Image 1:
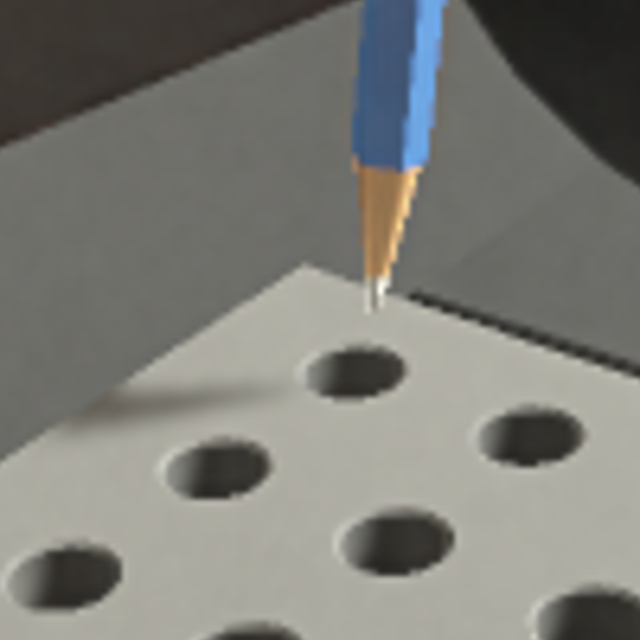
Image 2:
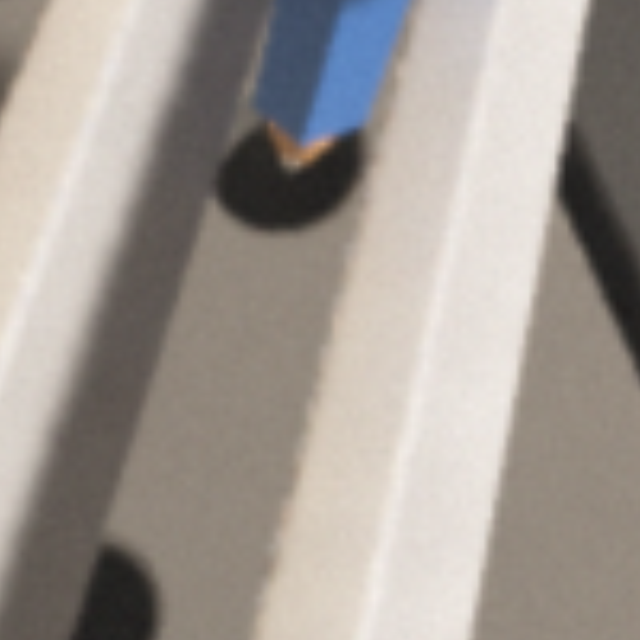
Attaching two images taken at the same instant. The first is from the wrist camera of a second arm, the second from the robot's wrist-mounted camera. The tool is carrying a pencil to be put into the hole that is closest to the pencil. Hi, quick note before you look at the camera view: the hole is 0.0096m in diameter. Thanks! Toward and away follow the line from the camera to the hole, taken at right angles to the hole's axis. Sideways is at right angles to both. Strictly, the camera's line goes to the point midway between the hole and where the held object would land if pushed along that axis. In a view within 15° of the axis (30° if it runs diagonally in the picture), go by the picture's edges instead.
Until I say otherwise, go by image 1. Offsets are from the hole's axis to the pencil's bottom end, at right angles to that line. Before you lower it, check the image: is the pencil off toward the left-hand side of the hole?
No
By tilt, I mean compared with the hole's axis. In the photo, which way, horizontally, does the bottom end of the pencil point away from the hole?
Left
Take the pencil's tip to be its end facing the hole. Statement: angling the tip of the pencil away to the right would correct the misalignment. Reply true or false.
true
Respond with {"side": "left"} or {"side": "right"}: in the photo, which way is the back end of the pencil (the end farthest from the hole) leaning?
{"side": "right"}
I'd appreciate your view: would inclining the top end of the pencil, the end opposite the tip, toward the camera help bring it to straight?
Yes
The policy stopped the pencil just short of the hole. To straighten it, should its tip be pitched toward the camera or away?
Its tip should be pitched away from the camera.
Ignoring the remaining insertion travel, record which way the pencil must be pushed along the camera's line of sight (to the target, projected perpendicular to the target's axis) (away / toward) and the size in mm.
Away, 2 mm
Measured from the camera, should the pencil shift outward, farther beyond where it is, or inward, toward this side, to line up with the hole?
Outward
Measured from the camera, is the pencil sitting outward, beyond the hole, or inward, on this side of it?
Inward
